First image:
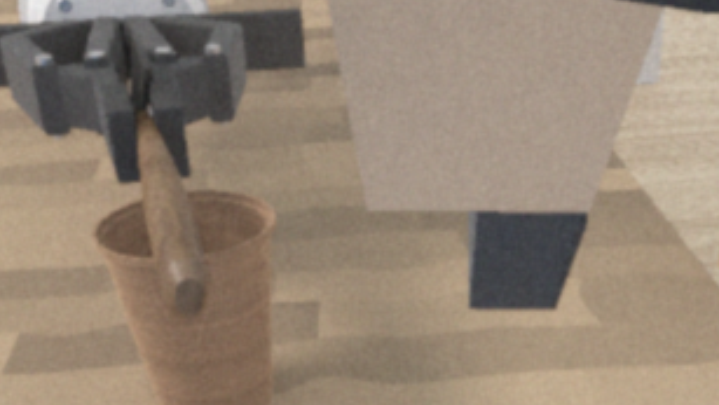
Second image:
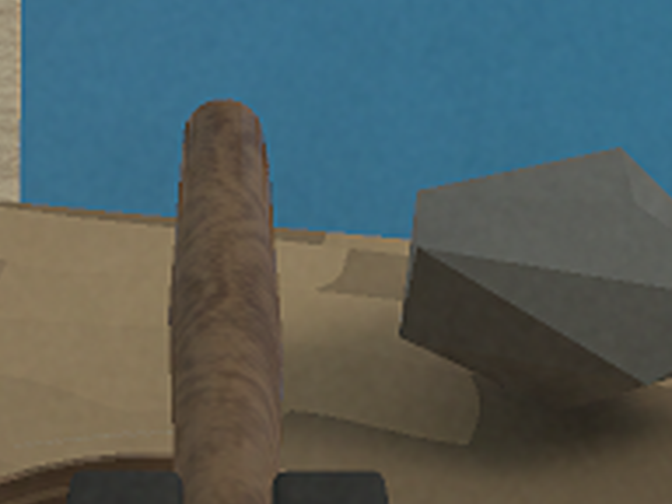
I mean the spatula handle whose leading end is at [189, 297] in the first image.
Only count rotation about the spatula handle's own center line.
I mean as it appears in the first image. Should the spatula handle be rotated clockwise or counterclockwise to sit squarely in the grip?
Counterclockwise
